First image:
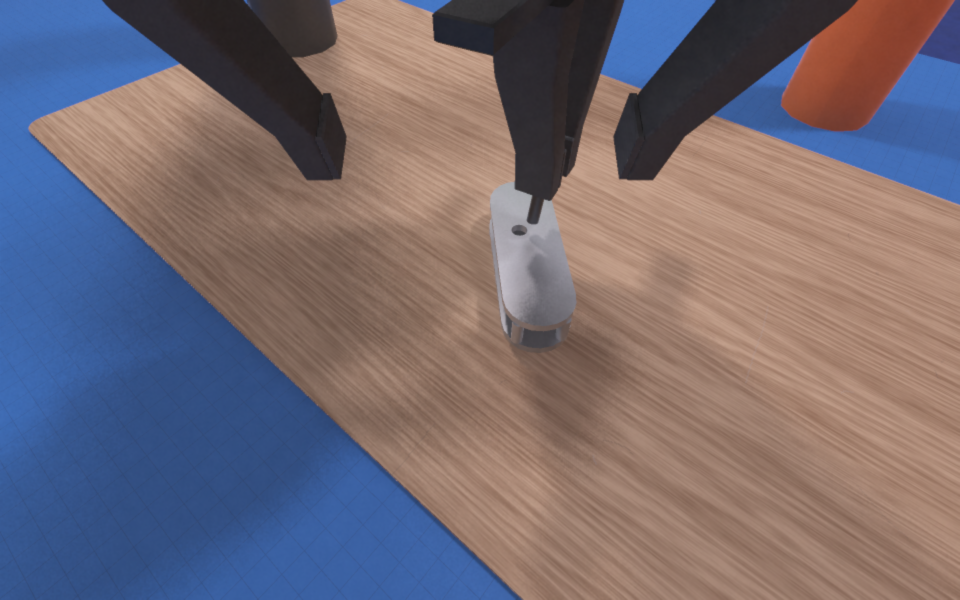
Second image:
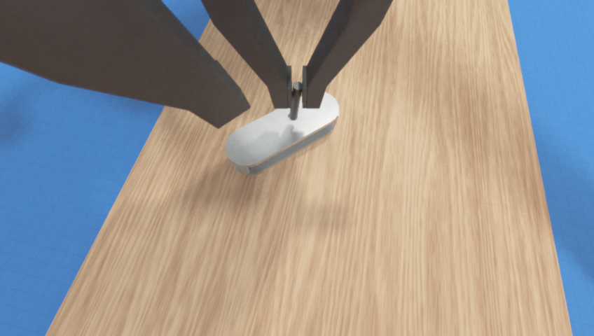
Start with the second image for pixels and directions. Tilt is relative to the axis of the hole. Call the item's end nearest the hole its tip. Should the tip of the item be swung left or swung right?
It should be swung right.
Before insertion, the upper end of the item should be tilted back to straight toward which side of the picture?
Left
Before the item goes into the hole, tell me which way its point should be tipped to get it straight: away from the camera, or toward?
Toward
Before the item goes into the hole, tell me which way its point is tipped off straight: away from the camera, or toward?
Away
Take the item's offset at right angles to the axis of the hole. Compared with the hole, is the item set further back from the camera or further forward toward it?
Further forward
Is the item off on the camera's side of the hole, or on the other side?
the camera's side
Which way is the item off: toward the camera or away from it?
Toward the camera, 5.7 mm.
